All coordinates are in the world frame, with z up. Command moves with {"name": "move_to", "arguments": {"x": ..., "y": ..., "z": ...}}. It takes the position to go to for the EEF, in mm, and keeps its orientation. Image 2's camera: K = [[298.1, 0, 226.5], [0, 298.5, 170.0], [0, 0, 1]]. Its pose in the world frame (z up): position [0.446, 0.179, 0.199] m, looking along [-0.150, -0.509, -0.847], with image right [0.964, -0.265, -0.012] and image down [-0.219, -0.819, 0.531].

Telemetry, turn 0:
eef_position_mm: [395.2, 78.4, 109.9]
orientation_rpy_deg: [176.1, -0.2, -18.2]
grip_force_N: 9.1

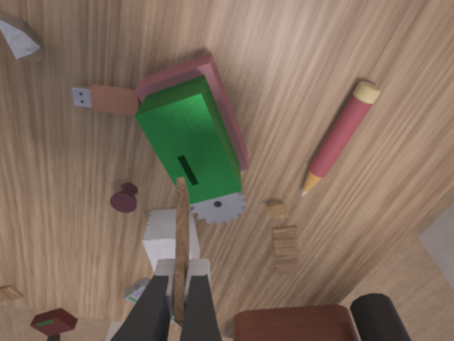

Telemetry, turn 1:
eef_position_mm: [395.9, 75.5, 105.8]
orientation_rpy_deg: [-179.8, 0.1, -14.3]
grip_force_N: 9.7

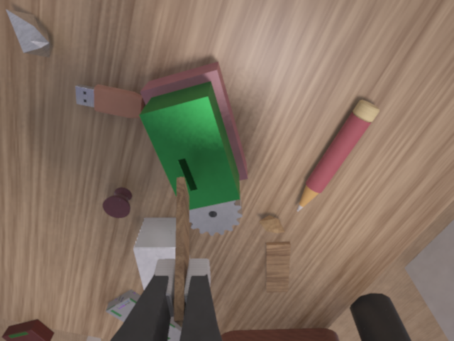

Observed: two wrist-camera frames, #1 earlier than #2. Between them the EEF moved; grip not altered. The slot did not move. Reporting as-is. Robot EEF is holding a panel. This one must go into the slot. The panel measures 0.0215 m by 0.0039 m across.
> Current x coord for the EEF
395.9 mm
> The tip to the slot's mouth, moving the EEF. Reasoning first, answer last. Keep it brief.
Now at [395.9, 75.5, 105.8]
Move by [1.2, 0.1, -11.4]
x: 395.9 + 1.2 = 397.1
y: 75.5 + 0.1 = 75.6
z: 105.8 - 11.4 = 94.4
Final answer: {"name": "move_to", "arguments": {"x": 397.1, "y": 75.6, "z": 94.4}}
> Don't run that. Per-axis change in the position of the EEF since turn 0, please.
[0.7, -2.9, -4.1]
